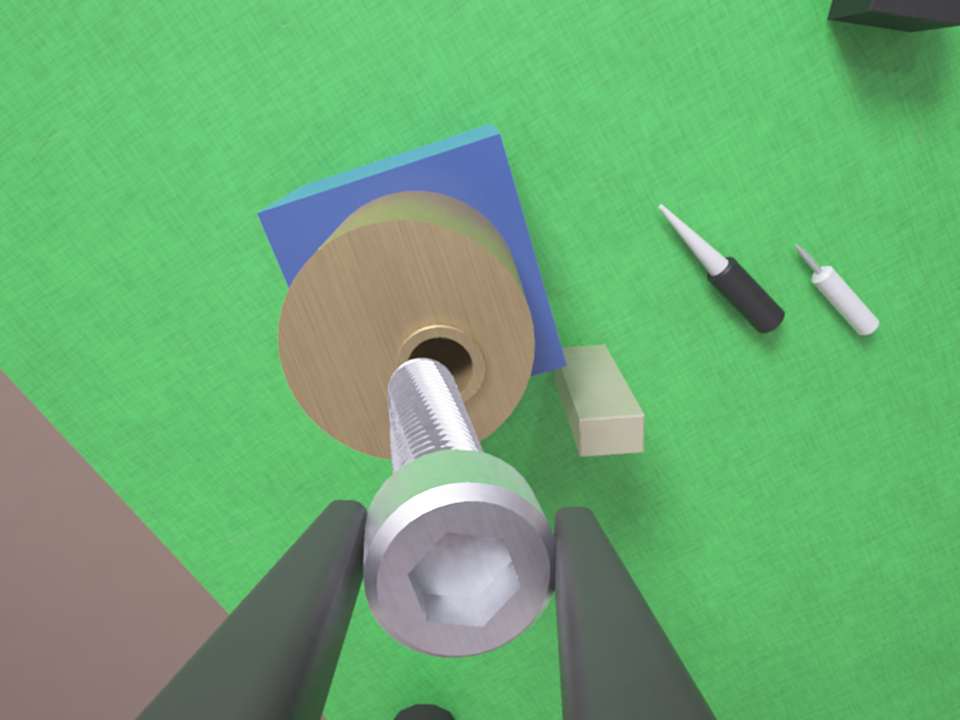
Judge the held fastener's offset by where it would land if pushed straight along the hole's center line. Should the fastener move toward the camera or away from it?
away
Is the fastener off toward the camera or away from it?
toward
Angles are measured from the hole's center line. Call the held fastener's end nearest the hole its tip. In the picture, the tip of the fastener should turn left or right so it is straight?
right
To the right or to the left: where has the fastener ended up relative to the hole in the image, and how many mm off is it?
To the left, 5 mm
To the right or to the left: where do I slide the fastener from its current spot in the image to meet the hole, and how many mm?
To the right, 5 mm
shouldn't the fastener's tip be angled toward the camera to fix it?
yes
